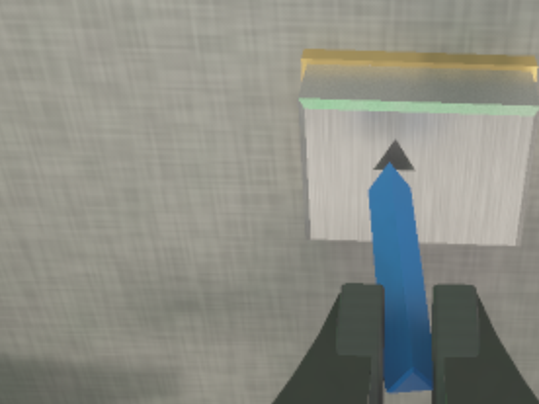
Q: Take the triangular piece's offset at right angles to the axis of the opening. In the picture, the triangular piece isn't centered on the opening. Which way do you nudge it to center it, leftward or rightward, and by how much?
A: Rightward, 1.0 mm
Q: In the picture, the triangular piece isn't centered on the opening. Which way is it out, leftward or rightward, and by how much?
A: Leftward, 1.0 mm
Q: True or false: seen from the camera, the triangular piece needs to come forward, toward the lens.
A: False
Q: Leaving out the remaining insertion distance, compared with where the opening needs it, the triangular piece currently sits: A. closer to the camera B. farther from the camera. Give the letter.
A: A
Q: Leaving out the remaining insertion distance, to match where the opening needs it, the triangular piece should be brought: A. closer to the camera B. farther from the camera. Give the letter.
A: B
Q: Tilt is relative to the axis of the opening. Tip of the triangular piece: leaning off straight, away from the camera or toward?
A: Toward
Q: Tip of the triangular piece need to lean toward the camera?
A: No
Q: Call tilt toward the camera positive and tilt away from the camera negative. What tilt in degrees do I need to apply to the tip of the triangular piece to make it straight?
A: -11°
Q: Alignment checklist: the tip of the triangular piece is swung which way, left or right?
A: left
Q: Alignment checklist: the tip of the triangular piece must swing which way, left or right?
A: right
